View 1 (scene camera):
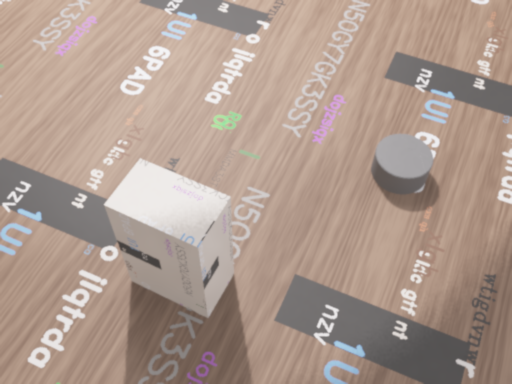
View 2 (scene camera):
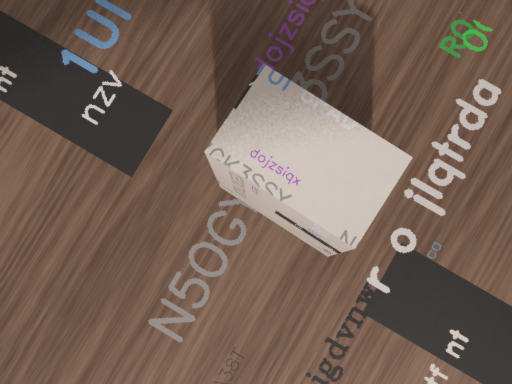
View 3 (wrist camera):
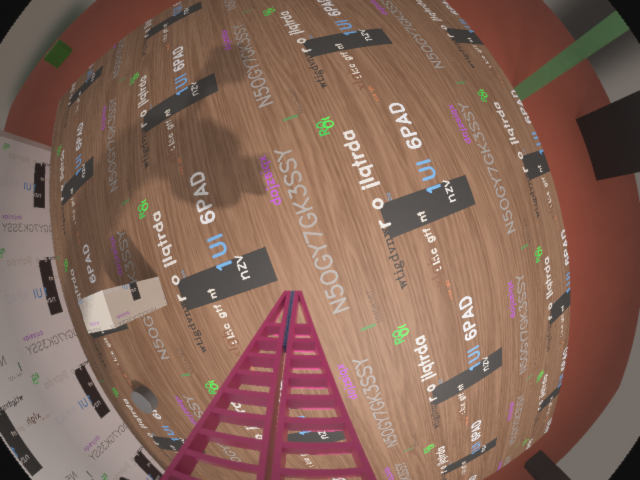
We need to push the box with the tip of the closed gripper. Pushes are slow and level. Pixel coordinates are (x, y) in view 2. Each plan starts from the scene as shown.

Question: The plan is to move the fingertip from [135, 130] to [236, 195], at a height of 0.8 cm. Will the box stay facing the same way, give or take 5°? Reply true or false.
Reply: false

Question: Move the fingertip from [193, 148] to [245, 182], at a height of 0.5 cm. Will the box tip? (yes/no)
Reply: no

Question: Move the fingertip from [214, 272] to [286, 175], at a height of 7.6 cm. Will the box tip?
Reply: Yes
